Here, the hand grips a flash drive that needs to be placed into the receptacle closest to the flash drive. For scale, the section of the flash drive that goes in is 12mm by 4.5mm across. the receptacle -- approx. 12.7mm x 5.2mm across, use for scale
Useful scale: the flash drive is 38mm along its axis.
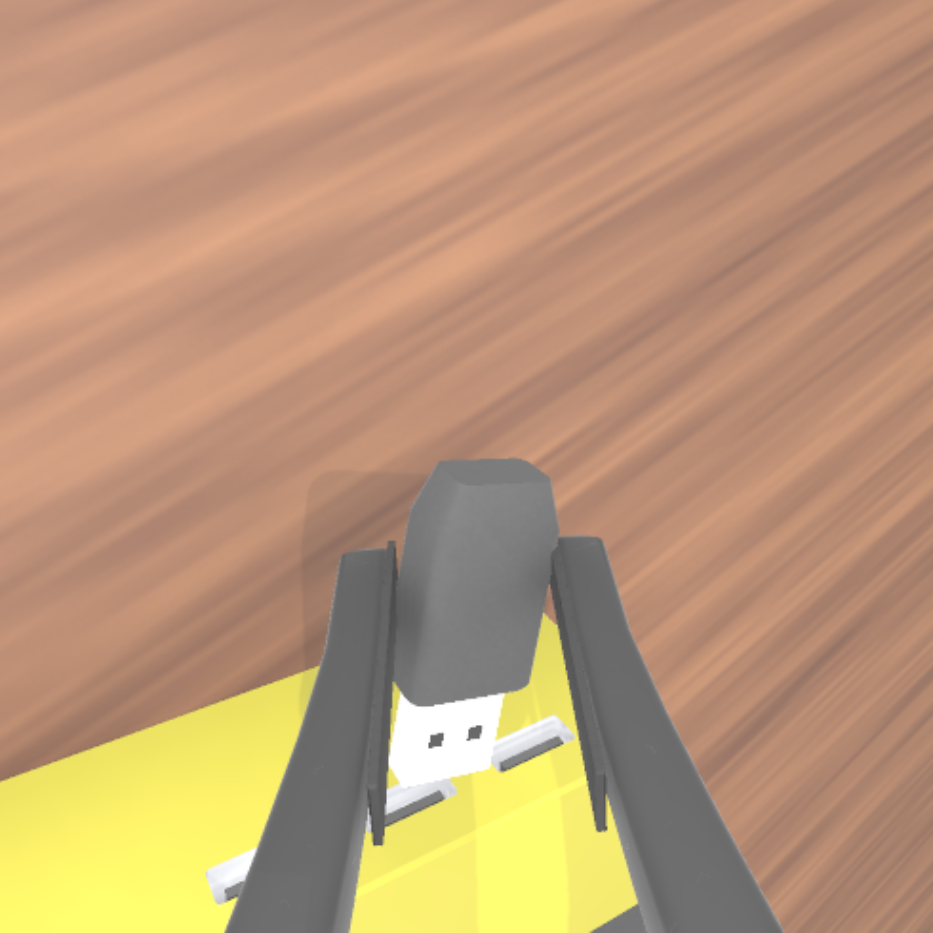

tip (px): (438, 767)
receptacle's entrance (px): (406, 798)
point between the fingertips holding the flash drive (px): (472, 558)
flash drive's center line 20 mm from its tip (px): (467, 614)
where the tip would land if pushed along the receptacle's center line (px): (439, 827)
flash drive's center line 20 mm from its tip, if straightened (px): (437, 623)

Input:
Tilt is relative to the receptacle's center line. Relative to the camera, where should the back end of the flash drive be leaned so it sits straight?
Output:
Toward the camera

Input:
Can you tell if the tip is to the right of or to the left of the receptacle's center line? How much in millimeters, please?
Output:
4.2 mm right

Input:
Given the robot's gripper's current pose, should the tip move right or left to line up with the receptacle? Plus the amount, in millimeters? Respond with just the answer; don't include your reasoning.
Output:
4.2 mm left

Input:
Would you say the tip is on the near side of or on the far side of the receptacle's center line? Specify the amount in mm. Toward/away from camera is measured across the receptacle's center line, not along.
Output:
4.5 mm to the near side

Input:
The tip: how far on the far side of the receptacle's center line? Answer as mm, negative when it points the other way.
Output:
-4.5

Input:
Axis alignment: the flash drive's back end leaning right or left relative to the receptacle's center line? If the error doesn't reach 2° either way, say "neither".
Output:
right

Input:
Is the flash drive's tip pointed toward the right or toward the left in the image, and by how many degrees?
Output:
Toward the left, 10°

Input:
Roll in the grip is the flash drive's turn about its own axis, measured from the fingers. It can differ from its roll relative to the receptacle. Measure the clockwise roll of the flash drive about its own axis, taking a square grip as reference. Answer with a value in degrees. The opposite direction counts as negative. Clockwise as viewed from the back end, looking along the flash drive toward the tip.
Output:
-28
